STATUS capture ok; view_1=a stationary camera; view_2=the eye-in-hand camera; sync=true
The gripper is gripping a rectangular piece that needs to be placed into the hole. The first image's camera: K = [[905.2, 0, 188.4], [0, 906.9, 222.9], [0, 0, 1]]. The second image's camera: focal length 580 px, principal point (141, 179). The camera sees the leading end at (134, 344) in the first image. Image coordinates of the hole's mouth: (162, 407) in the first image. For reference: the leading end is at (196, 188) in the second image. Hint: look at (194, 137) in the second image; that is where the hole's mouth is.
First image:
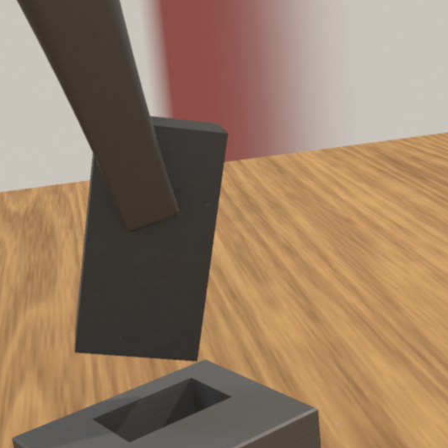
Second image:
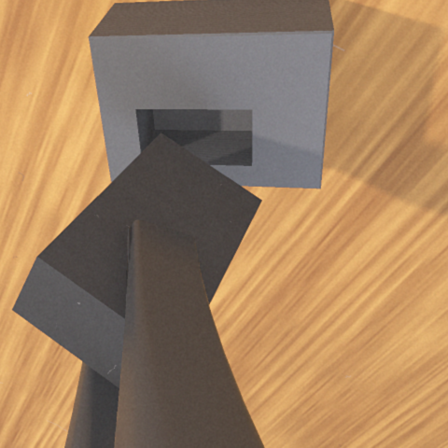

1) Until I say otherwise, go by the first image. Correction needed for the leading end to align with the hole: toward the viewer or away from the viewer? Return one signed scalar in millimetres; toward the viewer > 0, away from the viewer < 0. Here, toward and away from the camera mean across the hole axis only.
4.1
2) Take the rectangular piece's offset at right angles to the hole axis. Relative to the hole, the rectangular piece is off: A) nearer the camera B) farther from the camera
B
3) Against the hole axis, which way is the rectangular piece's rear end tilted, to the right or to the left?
Right
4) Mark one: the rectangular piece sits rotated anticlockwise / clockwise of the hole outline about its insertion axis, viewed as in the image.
clockwise
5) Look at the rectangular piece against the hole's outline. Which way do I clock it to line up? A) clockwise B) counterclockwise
B
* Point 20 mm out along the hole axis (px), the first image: (154, 347)
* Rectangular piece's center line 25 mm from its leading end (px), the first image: (143, 266)
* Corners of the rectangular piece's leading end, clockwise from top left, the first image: (75, 328), (189, 337), (197, 361), (74, 352)
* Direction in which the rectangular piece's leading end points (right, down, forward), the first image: [-0.12, 0.96, 0.24]
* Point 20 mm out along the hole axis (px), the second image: (185, 170)
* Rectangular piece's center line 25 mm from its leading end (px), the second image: (166, 229)
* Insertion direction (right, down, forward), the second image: [0.21, -0.56, 0.80]
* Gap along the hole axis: 20.1 mm
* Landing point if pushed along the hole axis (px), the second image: (204, 154)
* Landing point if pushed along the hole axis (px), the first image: (142, 404)
